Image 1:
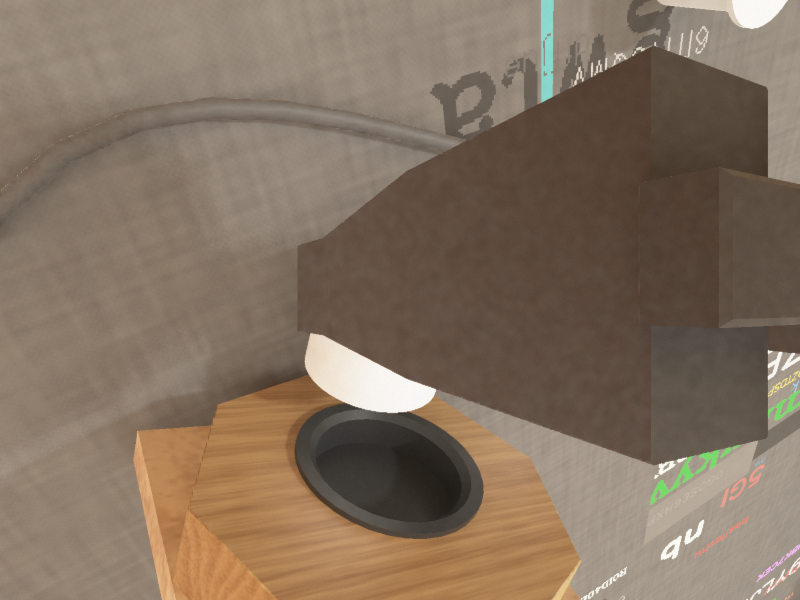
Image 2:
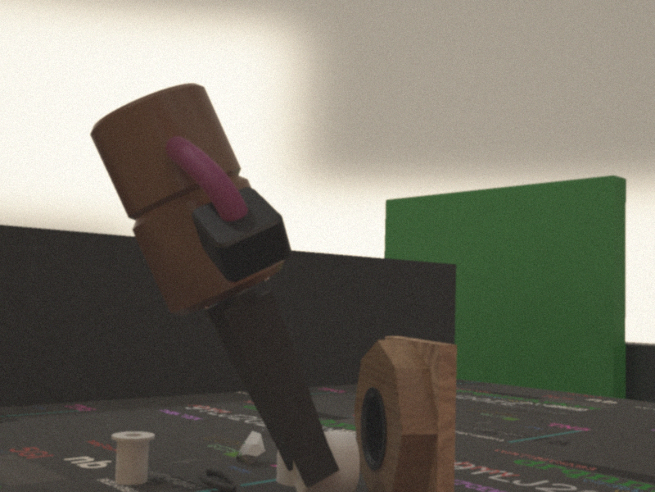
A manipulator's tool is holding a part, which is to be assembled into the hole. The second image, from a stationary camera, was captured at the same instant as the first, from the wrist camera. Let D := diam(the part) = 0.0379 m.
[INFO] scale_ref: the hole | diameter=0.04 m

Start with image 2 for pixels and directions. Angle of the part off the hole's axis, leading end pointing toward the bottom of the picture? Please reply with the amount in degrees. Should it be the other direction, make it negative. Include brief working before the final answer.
Leading end at x=349, y=463
10 mm back along its center line: x=334, y=463
If it were straight, that would be at x=333, y=463
The difference has a component of 0.3 px toward the top of the picture
At about 1.68 px/mm, that's 0.3 / 1.68 = 0.2 mm
Its rear end leans asin(0.2 / 10) = 1° that way, so its leading end points toward the bottom of the picture
Final answer: 1
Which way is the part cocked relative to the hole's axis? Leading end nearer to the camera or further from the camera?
further
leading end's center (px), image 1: x=371, y=370
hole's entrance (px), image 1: x=391, y=459
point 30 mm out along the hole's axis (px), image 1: x=425, y=362
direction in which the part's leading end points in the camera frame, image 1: [-0.25, 0.88, 0.41]
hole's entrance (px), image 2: x=371, y=428
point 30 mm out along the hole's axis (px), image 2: x=325, y=428
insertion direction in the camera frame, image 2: [0.97, 0.05, 0.24]
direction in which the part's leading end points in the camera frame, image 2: [0.96, 0.08, 0.28]
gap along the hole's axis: 13.8 mm
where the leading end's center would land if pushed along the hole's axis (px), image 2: x=370, y=462
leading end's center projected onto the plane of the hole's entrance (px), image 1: x=358, y=410
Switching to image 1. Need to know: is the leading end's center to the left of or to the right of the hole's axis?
left
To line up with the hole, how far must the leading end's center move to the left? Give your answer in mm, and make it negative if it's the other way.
-12.8
